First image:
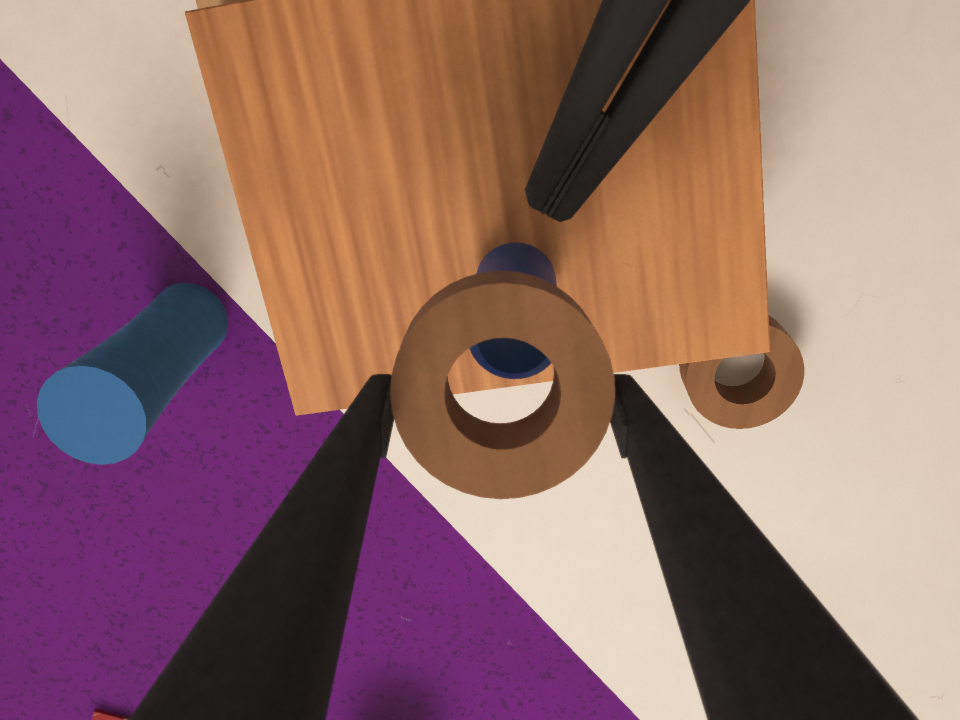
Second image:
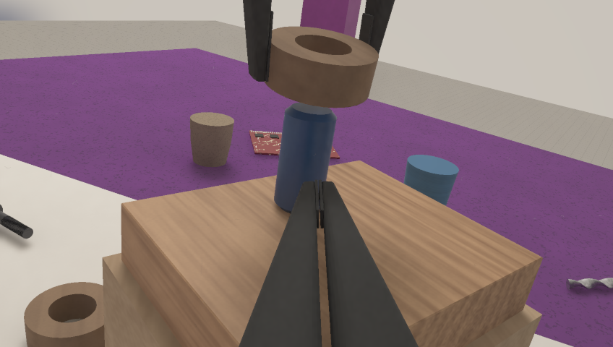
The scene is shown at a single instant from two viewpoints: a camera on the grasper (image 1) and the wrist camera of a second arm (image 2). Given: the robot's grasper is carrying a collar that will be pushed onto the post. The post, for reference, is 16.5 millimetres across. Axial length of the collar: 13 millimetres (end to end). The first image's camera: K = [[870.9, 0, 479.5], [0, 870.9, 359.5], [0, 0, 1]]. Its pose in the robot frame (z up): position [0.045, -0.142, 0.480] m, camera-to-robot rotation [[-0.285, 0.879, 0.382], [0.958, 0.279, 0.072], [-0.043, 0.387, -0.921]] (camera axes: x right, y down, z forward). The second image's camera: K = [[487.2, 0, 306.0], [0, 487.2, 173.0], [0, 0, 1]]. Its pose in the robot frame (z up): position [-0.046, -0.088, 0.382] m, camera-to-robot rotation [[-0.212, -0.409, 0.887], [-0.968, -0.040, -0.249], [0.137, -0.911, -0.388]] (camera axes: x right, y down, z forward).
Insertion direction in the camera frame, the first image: [0.04, -0.39, 0.92]
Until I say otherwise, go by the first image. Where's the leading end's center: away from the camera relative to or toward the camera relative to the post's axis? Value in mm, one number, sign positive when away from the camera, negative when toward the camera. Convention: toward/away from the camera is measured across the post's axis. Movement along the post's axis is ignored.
3
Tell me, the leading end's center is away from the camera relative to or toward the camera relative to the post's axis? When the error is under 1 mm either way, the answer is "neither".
Away
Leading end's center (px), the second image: (315, 84)
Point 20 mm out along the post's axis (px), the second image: (321, 43)
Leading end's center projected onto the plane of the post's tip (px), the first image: (501, 356)
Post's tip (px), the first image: (514, 339)
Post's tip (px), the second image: (311, 108)
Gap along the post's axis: 7 mm
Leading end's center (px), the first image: (500, 372)
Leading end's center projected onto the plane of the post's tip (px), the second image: (312, 105)
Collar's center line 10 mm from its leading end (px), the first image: (502, 389)
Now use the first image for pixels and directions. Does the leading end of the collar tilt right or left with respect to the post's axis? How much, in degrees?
Left, 2°
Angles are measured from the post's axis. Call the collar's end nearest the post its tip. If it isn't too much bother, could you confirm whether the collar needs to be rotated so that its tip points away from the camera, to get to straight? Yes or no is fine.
No
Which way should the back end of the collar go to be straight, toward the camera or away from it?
Away from the camera, by 9°.
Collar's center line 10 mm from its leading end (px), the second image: (321, 53)
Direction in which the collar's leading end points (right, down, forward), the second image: [-0.17, 0.84, 0.52]
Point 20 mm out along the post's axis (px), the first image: (513, 388)
